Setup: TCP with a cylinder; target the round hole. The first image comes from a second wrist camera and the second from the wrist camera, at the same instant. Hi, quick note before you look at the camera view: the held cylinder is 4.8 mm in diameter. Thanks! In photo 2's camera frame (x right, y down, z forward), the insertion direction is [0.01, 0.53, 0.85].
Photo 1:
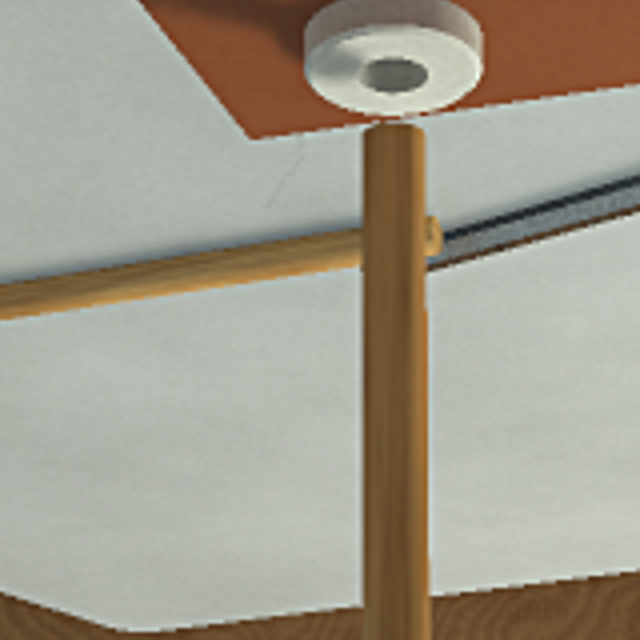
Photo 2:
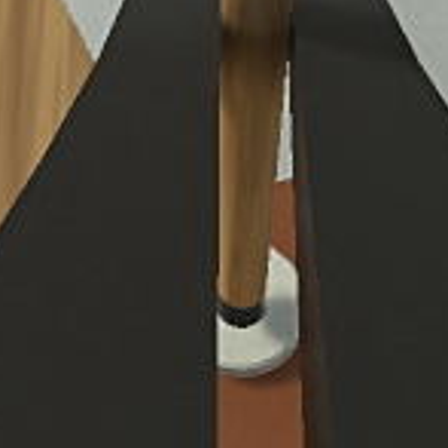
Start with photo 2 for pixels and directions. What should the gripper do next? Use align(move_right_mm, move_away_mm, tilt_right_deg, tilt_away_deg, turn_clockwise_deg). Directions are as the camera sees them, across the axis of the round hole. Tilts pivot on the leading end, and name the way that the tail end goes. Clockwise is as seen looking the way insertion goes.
align(0.0, -0.1, 0, 0, 0)
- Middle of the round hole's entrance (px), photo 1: [393, 76]
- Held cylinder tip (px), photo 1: [393, 136]
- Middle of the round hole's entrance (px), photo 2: [241, 301]
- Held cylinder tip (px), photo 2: [242, 284]
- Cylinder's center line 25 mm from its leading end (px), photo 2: [247, 181]
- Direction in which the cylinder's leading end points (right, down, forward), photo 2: [0.01, 0.53, 0.85]
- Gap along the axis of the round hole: 5 mm
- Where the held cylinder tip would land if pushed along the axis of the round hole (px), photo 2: [241, 300]
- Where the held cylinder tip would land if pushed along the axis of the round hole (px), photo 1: [393, 76]
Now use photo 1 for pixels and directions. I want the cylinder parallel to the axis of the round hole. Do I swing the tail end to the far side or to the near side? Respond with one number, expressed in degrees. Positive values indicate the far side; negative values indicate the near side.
-0.1
